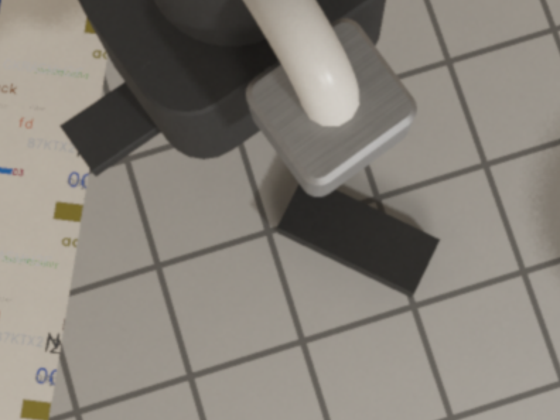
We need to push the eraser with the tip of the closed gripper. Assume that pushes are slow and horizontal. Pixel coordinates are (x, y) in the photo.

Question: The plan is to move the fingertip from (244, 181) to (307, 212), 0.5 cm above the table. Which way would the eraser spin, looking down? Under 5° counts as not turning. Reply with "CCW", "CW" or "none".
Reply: none
